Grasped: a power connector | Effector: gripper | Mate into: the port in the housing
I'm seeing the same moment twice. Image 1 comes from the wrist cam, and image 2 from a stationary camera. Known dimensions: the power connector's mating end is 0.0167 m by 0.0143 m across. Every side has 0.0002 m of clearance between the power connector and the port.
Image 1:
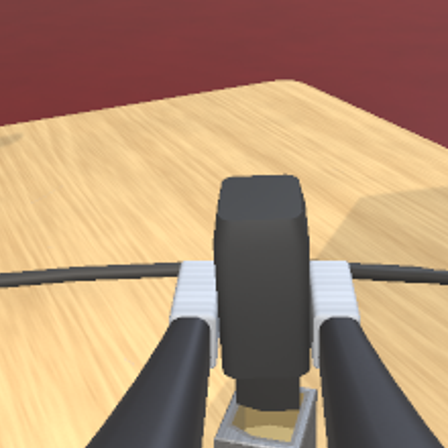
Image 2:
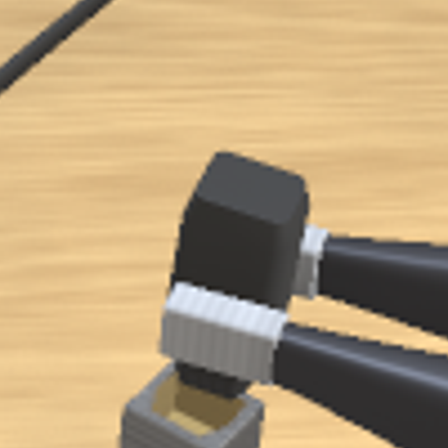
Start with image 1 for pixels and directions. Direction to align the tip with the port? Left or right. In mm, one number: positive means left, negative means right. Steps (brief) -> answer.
Tip at (268, 385), port at (267, 412)
Gap along the axis ≈ 10.4 mm
Pushed straight in, it lands at (268, 421)
Its miss has a component of 0.8 px right
Scale that way ≈ 4.18 px/mm
Offset = 0.8 / 4.18 = 0.2 mm
So: 0.2
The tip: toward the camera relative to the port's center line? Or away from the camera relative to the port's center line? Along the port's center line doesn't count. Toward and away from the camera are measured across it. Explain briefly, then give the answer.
Image 1: tip at (268, 385), port at (267, 412)
Image 2: tip at (214, 370), port at (194, 404)
Let g be the gap along the axis, d the offset away from image 1's camera, and s the offset to the right in image 1
s ≈ 0.2 mm
In image 1 it looks 5.8 mm out along the axis: 0.76 g + 0.65 d = 5.8
In image 2 it looks 3.2 mm across the axis (right is positive): -0.98 d + 0.22 s = 3.2
Solving: g = 10.4 mm, d = -3.2 mm
So: Toward
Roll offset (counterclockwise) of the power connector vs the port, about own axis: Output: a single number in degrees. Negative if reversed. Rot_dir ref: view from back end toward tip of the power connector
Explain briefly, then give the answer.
Across its tip, its midline runs from (237, 386) to (299, 385)
Matched to the port, that would run from (238, 381) to (298, 390)
So it's rolled about 14° counterclockwise
So: 14
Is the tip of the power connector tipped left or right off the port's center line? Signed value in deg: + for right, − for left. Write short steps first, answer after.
Tip at (268, 385)
30 mm back along its center line: (263, 277)
If it were straight, that would be at (266, 273)
The difference has a component of 3.4 px left
At about 4.64 px/mm, that's 3.4 / 4.64 = 0.7 mm
Its back end leans asin(0.7 / 30) = 1° that way, so its tip points right
So: 1
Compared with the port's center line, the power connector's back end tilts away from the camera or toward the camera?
Toward
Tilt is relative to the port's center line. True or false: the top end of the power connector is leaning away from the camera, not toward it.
False
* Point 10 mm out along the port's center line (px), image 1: (267, 378)
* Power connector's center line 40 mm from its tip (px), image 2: (243, 223)
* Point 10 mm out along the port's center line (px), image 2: (199, 367)
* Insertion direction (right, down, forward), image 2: [-0.07, 0.85, 0.52]
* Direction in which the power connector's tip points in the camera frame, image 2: [-0.11, 0.83, 0.55]
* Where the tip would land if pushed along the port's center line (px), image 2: (209, 408)
